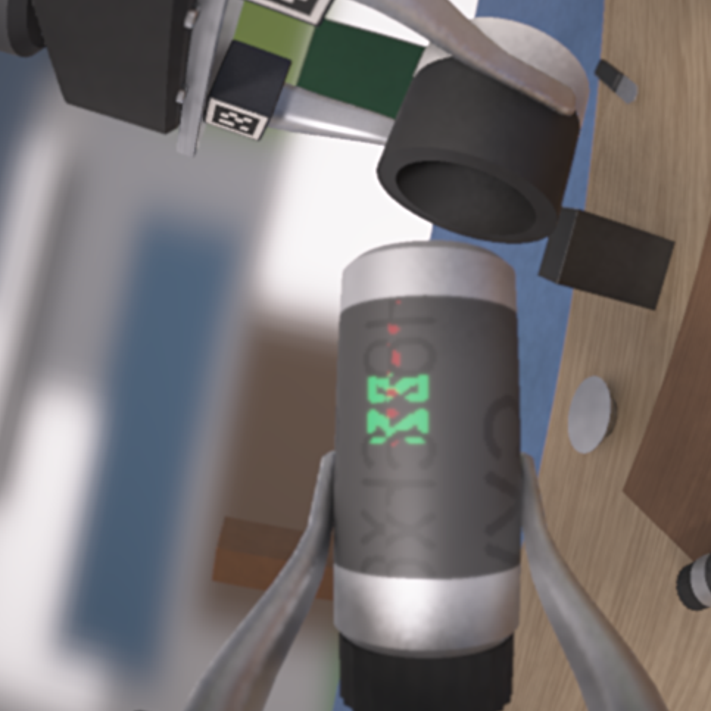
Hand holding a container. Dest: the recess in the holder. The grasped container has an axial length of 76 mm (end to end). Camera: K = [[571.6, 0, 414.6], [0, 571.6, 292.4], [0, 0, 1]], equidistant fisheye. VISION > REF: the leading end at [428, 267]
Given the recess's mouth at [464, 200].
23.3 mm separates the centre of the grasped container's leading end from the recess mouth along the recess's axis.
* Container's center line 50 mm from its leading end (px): [427, 552]
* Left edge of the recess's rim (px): [395, 177]
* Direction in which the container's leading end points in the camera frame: [0.01, -0.96, 0.28]
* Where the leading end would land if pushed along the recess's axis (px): [465, 159]
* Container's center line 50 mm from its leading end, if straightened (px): [335, 534]
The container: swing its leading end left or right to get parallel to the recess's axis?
Right
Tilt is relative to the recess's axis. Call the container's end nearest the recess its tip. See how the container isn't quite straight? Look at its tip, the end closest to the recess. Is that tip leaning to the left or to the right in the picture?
Left
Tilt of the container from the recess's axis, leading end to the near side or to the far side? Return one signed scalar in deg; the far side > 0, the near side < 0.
3
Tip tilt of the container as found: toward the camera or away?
As found, the tip is tilted 3° away from the camera.
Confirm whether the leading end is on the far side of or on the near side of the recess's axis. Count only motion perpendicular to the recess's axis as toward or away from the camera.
Near side
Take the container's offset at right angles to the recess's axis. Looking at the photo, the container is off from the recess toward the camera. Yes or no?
Yes
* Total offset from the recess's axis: 18.9 mm
